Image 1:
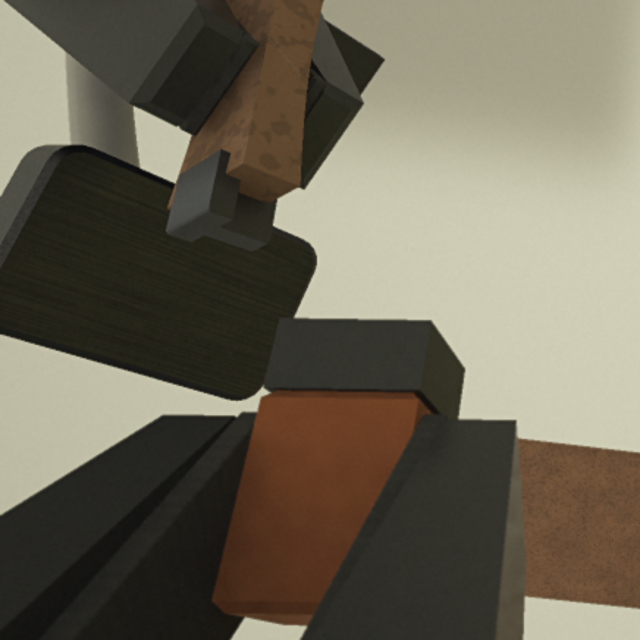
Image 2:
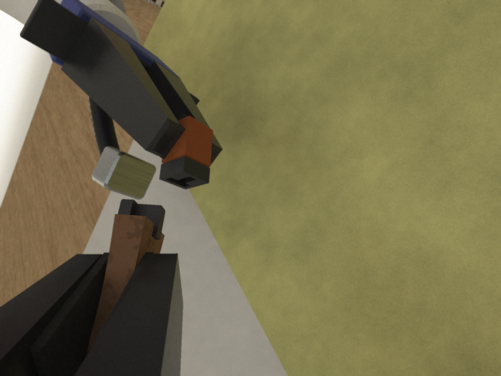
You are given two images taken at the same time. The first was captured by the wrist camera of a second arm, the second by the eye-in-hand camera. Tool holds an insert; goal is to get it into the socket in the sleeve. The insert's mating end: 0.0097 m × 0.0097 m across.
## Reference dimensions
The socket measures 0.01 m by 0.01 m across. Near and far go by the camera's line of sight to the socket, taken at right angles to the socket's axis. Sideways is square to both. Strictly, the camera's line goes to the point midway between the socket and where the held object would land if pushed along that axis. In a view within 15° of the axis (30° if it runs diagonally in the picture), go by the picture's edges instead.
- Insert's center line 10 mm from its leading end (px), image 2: (138, 243)
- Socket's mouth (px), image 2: (184, 181)
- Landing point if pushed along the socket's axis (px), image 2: (156, 136)
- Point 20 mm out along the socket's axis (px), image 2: (178, 232)
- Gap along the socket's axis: 2.08 cm
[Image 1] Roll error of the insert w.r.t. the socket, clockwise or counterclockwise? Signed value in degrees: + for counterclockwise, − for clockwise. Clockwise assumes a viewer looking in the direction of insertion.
-35.9
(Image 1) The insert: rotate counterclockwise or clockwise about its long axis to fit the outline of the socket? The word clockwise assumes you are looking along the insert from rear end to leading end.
Counterclockwise
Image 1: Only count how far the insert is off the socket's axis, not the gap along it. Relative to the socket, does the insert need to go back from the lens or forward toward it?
Forward toward the lens, 30.2 mm.
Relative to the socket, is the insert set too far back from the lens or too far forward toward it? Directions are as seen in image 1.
Too far back from the lens, 30.2 mm.
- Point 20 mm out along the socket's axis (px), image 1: (412, 162)
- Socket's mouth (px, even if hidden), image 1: (378, 344)
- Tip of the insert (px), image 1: (224, 235)
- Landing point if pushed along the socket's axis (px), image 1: (178, 400)
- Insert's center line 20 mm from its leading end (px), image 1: (252, 100)
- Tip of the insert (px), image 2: (146, 206)
